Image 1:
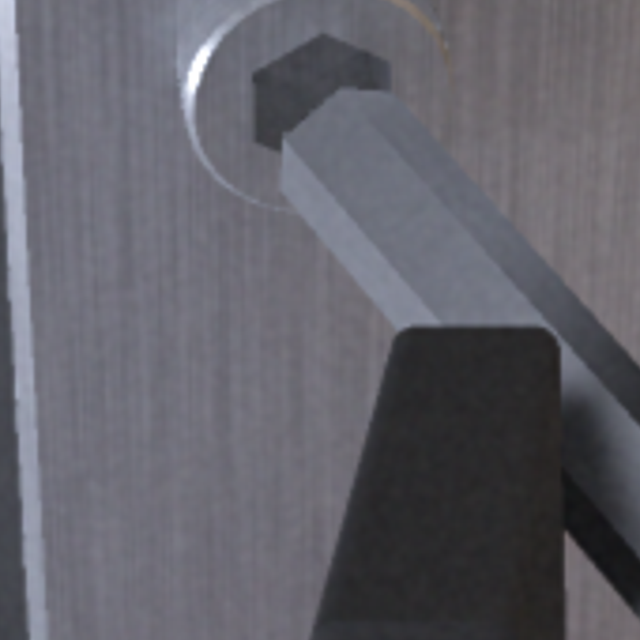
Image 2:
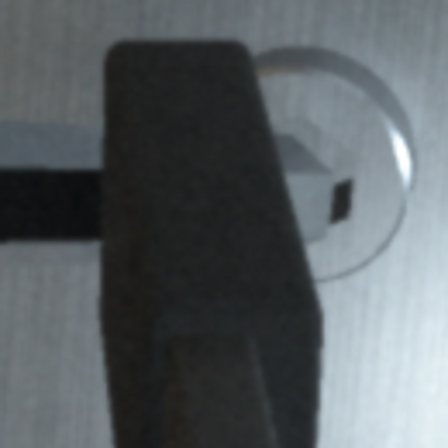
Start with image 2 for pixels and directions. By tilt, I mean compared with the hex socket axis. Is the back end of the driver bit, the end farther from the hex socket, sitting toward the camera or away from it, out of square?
Toward the camera

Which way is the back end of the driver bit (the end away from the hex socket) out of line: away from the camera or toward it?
Toward it

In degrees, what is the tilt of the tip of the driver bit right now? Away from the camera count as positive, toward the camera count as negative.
+7°

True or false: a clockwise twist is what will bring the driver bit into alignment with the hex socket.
True

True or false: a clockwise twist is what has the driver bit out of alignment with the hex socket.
False

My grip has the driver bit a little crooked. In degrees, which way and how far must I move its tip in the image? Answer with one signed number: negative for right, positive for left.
27°

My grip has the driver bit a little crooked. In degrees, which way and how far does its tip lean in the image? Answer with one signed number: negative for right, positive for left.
-27°
